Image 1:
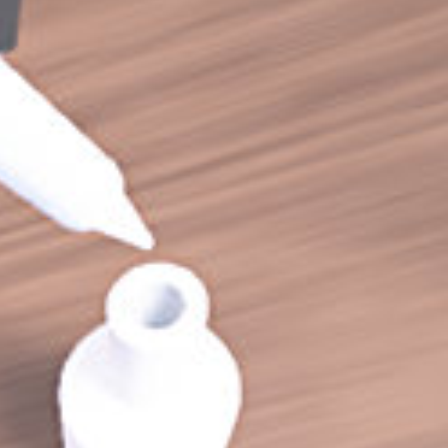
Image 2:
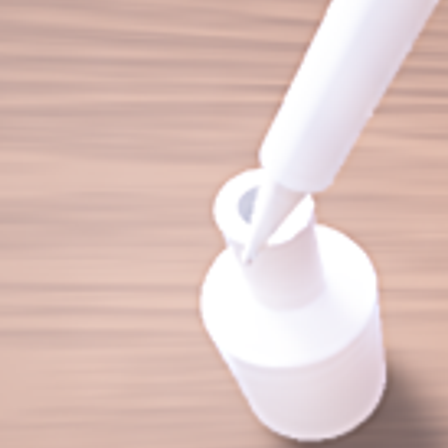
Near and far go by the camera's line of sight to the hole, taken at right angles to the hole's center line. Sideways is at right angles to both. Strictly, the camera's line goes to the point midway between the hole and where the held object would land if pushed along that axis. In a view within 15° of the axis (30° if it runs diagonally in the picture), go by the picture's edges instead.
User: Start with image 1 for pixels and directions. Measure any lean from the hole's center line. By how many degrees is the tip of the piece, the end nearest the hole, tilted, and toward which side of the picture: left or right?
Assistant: 21° to the right
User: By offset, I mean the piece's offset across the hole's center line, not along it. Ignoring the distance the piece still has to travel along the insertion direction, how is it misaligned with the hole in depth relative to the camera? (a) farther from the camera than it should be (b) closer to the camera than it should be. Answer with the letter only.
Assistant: a
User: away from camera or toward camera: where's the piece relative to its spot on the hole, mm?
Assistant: away from camera, 11.9 mm
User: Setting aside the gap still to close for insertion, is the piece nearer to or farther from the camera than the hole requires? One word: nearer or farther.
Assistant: farther
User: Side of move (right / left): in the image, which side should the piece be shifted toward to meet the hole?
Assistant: Right
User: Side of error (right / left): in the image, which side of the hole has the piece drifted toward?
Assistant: Left
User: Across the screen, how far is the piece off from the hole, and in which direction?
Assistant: 2.6 mm to the left
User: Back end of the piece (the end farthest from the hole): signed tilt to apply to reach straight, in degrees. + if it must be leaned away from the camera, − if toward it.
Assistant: 17°
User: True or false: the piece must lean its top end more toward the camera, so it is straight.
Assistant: False
